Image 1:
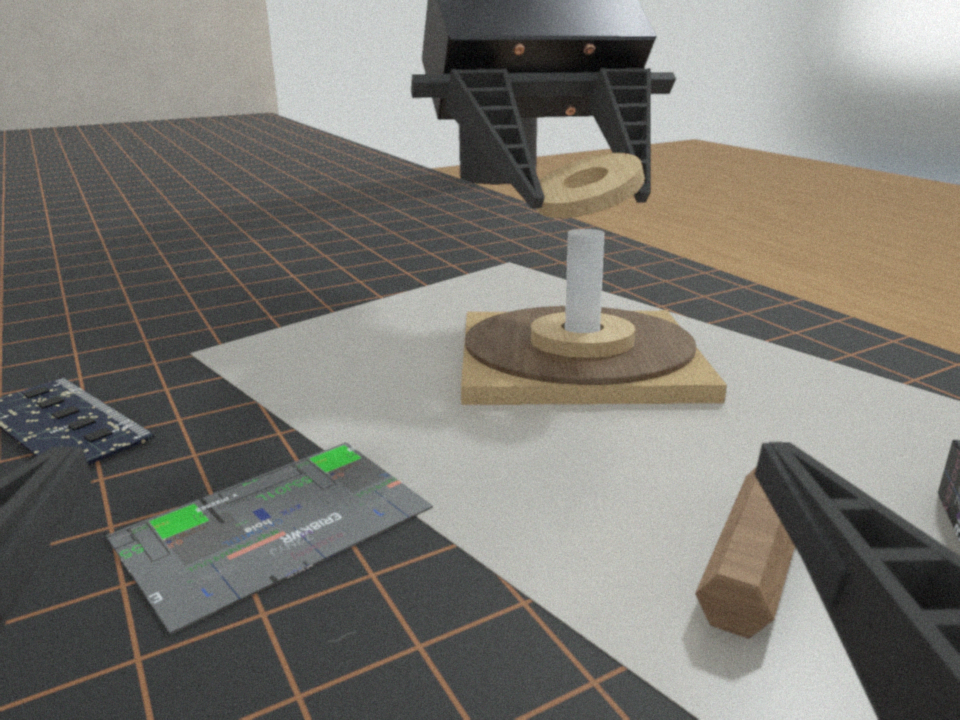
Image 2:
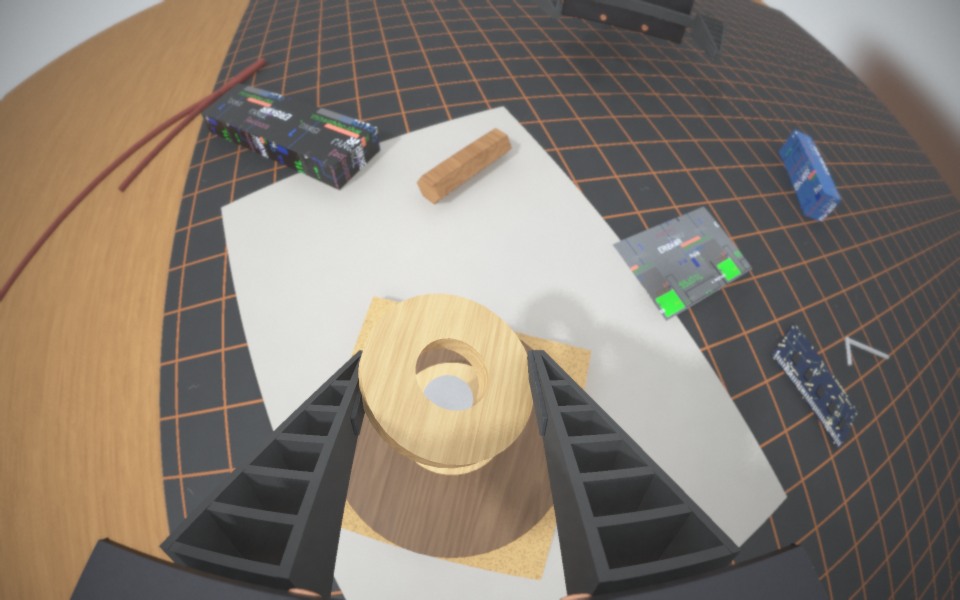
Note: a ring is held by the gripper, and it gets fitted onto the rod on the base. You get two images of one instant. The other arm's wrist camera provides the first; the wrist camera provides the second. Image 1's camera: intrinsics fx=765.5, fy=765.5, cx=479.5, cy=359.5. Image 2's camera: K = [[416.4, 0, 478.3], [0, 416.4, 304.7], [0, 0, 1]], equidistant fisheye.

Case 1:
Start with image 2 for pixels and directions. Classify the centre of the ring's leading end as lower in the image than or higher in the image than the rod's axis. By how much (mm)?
higher, 1.8 mm
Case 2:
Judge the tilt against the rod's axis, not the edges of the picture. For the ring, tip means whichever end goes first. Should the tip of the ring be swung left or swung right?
It should be swung right.
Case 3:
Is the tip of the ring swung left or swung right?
It's swung left.
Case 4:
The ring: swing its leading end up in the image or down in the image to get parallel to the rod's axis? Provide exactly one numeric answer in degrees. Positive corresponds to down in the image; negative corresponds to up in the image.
-7
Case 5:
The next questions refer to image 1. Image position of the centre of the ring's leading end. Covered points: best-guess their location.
x=589, y=192
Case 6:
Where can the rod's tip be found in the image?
x=586, y=232
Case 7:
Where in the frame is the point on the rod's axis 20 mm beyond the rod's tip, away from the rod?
x=587, y=186
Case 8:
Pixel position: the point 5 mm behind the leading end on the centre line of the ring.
x=586, y=181
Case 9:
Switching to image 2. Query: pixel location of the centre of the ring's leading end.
x=444, y=382
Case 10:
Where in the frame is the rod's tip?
x=447, y=399
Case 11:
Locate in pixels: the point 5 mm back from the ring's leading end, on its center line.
x=450, y=376
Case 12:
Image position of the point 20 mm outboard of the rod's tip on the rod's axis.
x=444, y=386
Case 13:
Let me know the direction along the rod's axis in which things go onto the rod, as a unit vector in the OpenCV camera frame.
[-0.03, 0.39, 0.92]
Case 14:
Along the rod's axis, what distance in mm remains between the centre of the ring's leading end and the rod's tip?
17.5 mm
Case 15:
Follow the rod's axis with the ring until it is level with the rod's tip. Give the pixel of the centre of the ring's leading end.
x=447, y=393
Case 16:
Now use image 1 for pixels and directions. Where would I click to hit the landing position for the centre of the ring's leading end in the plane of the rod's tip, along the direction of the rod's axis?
x=587, y=233
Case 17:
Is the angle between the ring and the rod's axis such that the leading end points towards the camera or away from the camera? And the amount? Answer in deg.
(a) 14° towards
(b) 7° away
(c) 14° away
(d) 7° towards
c
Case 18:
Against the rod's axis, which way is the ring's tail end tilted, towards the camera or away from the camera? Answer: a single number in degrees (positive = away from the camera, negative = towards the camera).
-14
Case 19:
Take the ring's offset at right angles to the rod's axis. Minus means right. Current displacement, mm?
-0.7 mm
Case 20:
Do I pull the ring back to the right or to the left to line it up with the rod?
left
